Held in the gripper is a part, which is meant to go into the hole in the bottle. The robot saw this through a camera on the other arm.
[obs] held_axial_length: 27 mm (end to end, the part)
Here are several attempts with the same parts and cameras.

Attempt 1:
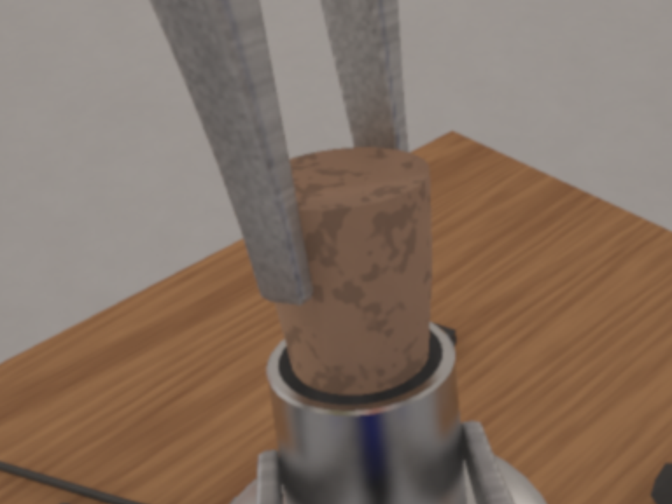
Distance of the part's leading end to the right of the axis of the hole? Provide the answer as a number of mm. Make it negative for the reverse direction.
0.0
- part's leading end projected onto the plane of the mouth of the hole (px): (360, 355)

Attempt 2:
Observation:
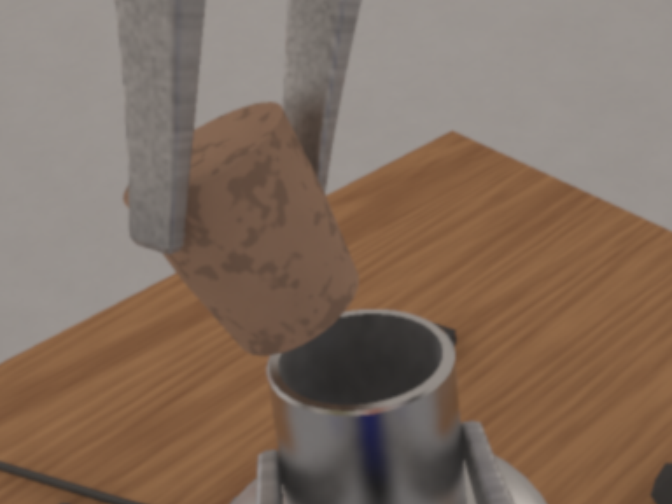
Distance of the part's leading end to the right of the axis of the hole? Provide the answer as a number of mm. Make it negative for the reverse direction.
-7.8
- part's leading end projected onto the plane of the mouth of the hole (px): (304, 352)

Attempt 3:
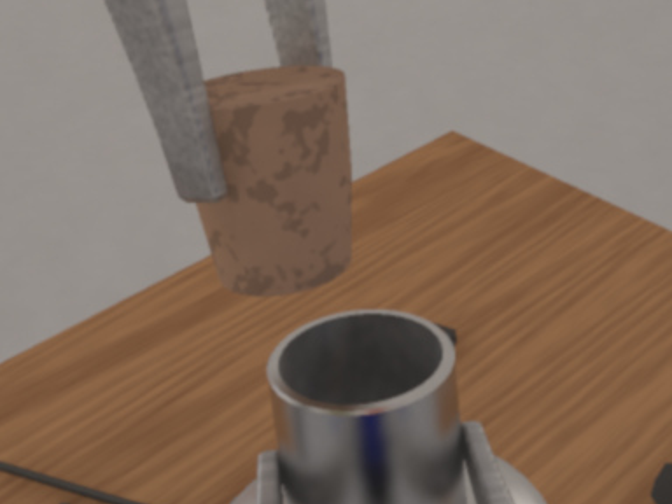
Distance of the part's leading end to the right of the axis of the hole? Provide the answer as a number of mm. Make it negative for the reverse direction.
-9.0
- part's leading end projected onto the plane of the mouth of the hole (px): (295, 339)
